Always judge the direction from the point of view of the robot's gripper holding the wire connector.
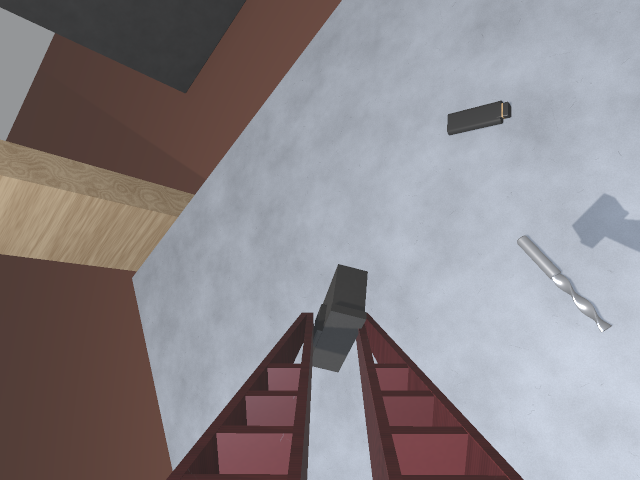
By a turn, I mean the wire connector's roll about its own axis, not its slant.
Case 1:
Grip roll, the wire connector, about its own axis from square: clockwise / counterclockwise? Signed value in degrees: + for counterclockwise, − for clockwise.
-13
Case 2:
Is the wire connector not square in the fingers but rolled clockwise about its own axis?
yes
